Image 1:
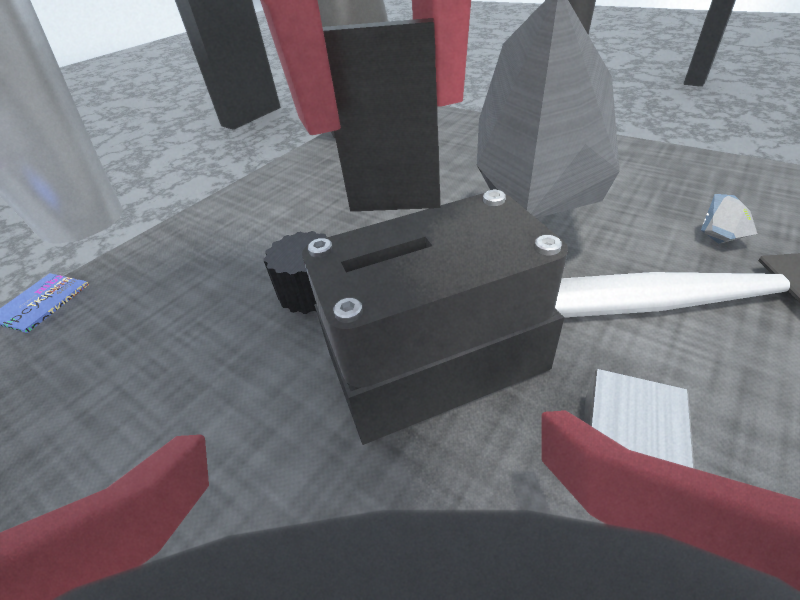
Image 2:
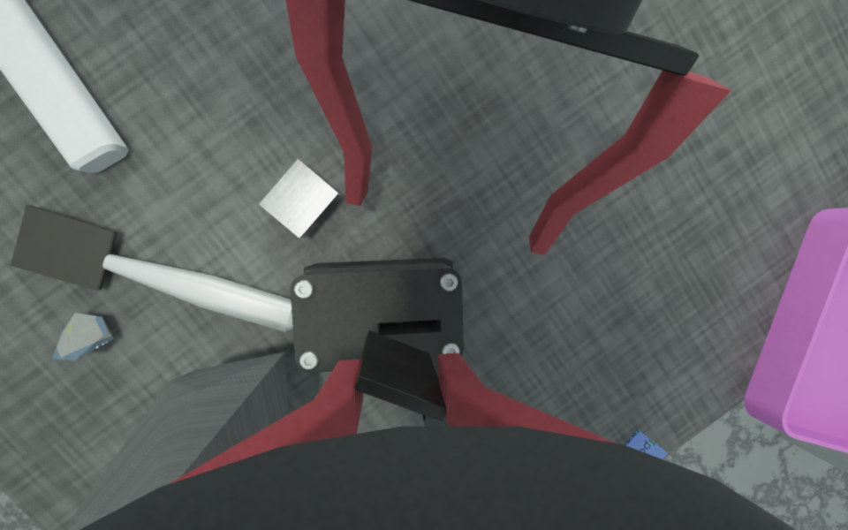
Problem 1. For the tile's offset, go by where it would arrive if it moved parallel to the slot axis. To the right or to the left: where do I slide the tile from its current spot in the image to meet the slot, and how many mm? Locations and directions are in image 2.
To the right, 5 mm

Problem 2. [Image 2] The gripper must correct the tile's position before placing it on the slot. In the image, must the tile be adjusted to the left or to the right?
To the right

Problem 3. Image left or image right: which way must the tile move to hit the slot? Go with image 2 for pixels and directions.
Image right

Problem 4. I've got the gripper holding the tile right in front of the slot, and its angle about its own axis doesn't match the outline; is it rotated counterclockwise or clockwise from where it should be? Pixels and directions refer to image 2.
It's rotated 25° clockwise from where it should be.

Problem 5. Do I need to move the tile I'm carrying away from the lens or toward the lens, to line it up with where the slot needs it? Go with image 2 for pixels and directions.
I need to move it toward the lens.

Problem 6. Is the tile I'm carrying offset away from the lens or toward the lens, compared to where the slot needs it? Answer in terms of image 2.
It's offset away from the lens.

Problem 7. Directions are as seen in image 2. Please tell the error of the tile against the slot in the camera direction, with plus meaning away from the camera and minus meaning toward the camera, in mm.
+3 mm

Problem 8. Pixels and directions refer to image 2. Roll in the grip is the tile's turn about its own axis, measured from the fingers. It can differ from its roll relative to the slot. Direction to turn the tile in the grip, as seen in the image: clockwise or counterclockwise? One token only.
counterclockwise
